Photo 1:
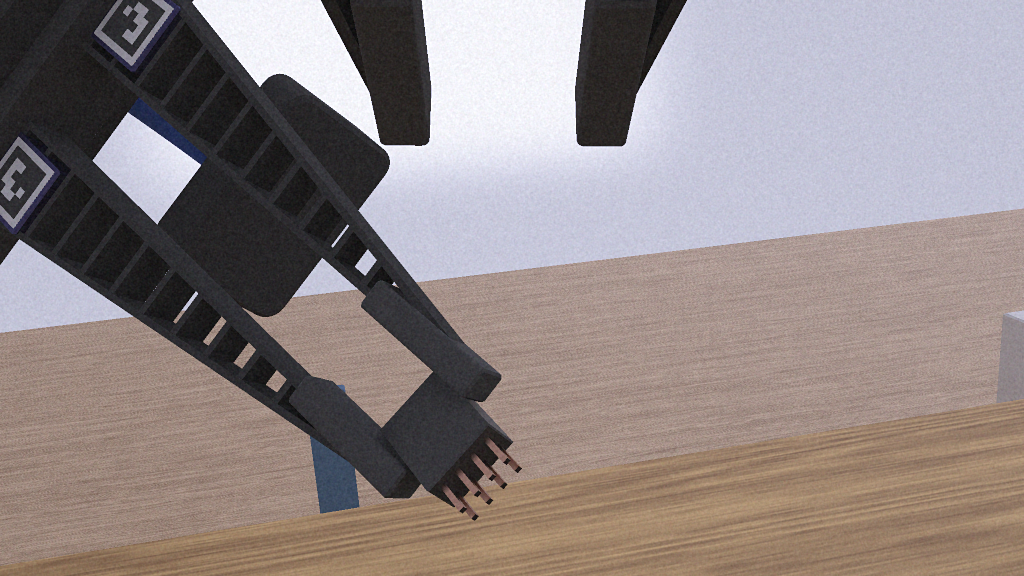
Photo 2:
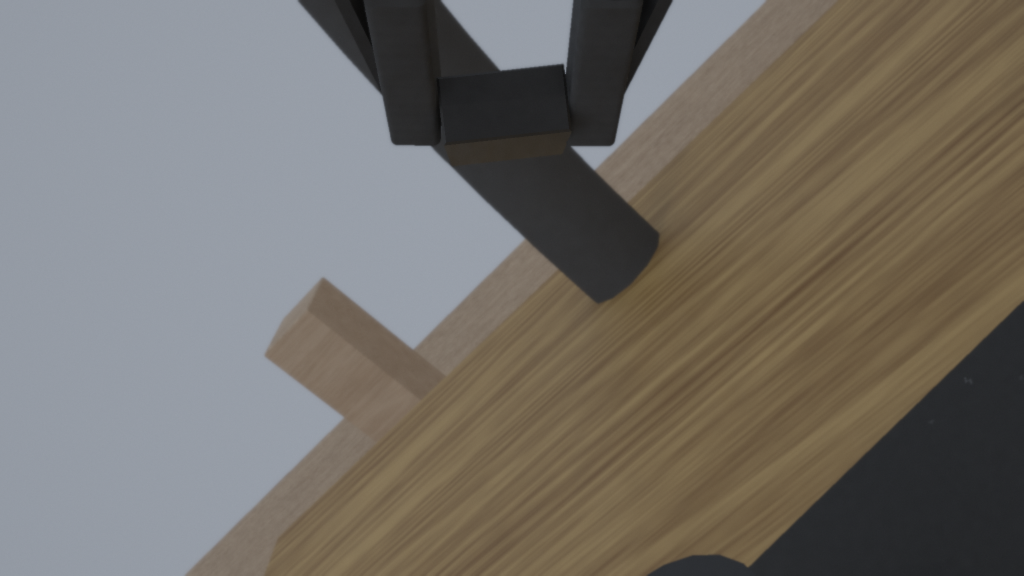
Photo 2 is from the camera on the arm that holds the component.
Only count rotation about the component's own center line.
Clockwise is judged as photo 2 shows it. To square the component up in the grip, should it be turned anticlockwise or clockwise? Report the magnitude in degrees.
clockwise, 7 deg
